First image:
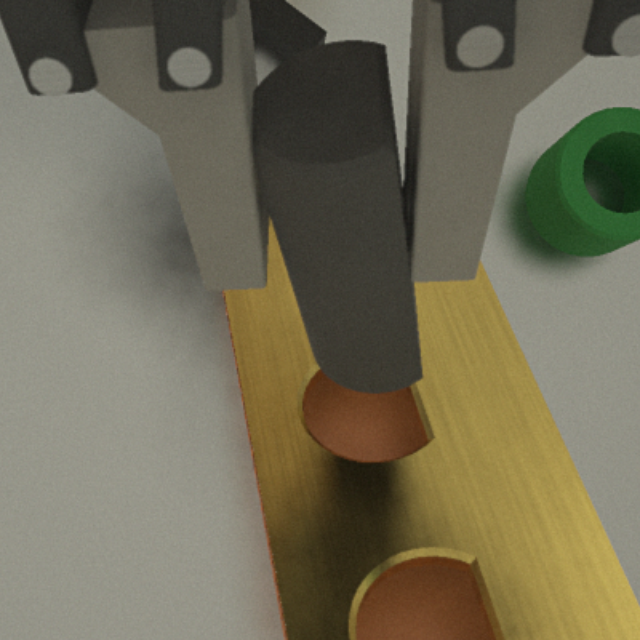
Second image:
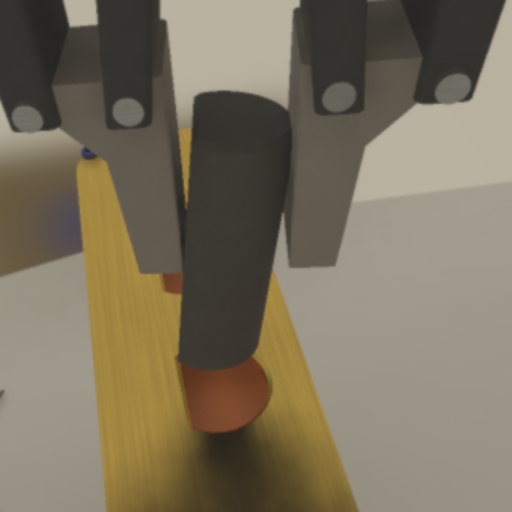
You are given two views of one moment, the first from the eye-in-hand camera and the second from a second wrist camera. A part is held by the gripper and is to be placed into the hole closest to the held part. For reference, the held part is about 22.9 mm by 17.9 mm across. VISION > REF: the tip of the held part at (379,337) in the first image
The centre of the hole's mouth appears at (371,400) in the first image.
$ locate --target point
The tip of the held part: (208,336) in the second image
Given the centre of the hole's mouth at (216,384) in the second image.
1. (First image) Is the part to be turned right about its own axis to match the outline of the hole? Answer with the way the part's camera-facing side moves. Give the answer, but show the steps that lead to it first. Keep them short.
Across its leading end, its midline runs from (332,342) to (427,332)
Matched to the hole, that would run from (333,349) to (425,324)
So it's rolled about 11° left
So: yes

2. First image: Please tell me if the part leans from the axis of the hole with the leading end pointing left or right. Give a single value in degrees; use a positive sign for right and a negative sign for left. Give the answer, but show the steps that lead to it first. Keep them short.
Leading end at (379,337)
50 mm back along its center line: (336,110)
If it were straight, that would be at (386,69)
The difference has a component of 48.6 px left
At about 8.28 px/mm, that's 48.6 / 8.28 = 5.9 mm
Its back end leans asin(5.9 / 50) = 7° that way, so its leading end points right
So: 7

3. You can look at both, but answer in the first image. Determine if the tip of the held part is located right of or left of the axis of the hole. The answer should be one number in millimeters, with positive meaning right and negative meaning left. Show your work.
Leading end at (379,337), hole at (371,400)
Gap along the axis ≈ 18.0 mm
Pushed straight in, it lands at (377,402)
Its miss has a component of 6.4 px right
Scale that way ≈ 5.53 px/mm
Offset = 6.4 / 5.53 = 1.2 mm
So: 1.2

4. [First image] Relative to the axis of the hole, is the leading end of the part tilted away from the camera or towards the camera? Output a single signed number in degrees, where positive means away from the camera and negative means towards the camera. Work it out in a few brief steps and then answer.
If it were straight, the part would be seen about 41° from end-on
It's seen about 34° from end-on
Its back end leans 41 - 34 = 7° towards the camera, so its leading end points away from the camera
So: 7

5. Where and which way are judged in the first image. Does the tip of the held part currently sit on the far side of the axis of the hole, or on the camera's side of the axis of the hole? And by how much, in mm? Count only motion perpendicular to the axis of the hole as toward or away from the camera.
0.5 mm to the camera's side

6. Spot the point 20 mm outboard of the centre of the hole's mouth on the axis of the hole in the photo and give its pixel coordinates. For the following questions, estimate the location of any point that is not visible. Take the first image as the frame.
(372,326)

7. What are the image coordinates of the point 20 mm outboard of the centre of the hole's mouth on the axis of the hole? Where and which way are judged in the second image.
(212,333)

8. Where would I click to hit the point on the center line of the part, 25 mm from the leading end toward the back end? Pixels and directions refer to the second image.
(217,245)

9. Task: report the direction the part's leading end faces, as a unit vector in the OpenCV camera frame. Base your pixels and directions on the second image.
[-0.02, 0.72, 0.70]

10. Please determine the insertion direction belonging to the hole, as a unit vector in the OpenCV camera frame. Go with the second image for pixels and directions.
[0.11, 0.62, 0.78]

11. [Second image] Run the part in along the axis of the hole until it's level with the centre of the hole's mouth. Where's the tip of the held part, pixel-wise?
(211,382)

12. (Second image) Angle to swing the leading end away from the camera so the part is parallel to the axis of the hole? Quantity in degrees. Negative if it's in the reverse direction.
7

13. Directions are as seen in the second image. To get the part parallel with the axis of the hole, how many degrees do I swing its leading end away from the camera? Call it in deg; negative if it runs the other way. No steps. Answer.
7
